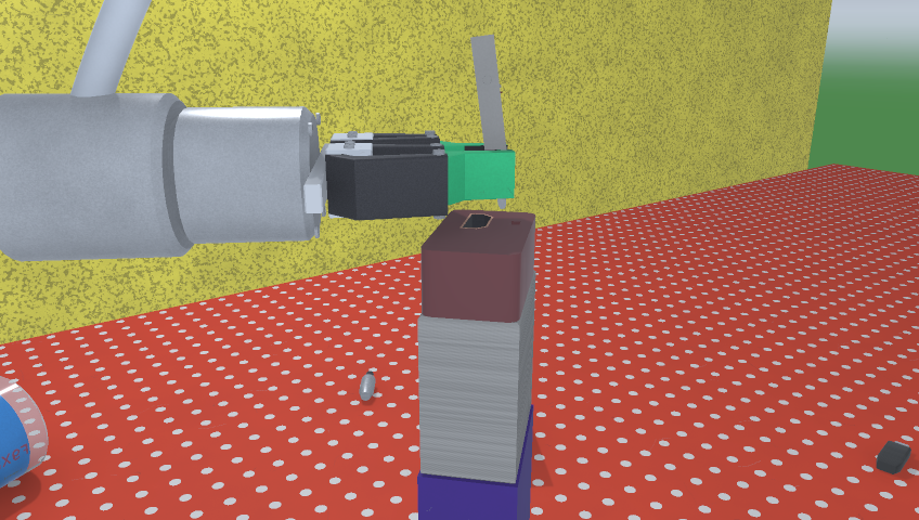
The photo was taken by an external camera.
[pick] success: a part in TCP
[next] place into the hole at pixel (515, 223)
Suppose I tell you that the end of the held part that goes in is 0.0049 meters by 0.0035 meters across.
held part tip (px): (502, 208)
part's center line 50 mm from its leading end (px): (488, 85)
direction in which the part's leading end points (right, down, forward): [0.13, 0.96, 0.25]
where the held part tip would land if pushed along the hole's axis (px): (502, 219)
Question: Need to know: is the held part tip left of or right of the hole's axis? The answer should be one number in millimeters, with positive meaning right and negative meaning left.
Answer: -5.3
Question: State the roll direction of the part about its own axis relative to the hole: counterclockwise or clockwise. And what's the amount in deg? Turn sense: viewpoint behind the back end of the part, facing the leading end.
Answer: Hard to tell from this view: probably between 9° clockwise and 33° counterclockwise. I'd look again from closer, or from another side.
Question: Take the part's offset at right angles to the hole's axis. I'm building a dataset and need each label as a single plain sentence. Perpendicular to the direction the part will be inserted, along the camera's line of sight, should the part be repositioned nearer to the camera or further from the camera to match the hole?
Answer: It should be repositioned nearer to the camera.
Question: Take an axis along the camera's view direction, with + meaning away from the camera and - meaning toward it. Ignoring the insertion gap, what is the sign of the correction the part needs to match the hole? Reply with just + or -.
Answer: -
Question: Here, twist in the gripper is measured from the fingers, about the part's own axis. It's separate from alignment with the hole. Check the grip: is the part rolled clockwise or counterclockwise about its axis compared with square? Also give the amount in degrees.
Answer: Hard to tell from this view: probably between 20° clockwise and 23° counterclockwise. I'd look again from closer, or from another side.
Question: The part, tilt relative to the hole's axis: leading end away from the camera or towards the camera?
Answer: towards
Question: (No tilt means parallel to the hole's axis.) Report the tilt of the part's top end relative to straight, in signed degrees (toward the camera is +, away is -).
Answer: -3°
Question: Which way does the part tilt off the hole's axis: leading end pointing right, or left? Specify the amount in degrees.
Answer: right, 8°
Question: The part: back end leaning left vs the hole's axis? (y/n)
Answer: yes
